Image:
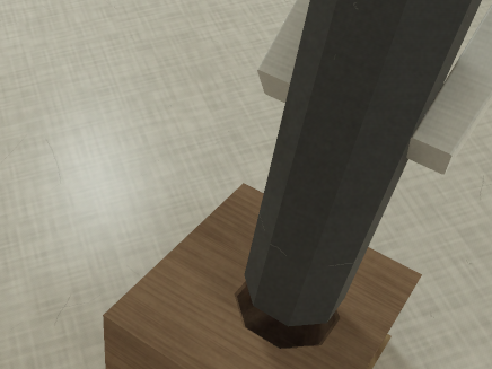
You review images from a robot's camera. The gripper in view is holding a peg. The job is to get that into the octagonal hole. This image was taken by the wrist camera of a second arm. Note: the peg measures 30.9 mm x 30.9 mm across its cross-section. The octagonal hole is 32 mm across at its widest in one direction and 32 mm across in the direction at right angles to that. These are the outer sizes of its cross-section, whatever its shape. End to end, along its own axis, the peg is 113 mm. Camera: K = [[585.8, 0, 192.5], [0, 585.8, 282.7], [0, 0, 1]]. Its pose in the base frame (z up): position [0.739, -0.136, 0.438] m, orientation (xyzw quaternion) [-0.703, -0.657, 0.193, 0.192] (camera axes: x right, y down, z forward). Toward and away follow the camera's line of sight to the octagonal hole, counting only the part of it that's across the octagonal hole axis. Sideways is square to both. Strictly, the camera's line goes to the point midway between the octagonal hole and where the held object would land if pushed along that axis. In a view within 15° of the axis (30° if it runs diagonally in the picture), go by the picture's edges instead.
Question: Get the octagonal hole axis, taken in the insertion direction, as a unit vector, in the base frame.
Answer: [0.14, -0.12, -0.98]
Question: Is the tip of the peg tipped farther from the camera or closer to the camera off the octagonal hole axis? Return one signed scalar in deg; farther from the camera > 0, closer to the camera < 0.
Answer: 0.2
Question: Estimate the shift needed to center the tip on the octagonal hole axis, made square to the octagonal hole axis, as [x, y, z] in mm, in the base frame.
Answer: [-0.2, -0.1, 0.0]
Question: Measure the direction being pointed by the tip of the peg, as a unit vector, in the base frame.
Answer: [0.14, -0.12, -0.98]
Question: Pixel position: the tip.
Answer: (294, 286)
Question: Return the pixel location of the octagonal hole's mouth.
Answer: (286, 306)
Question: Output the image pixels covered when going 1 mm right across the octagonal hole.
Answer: 3.0
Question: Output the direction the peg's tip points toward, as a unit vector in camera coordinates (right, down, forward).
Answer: [-0.09, 0.64, 0.76]
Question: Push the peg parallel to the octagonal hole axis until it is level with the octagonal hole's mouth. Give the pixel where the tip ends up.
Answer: (287, 306)
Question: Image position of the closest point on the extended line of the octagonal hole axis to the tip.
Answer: (293, 286)
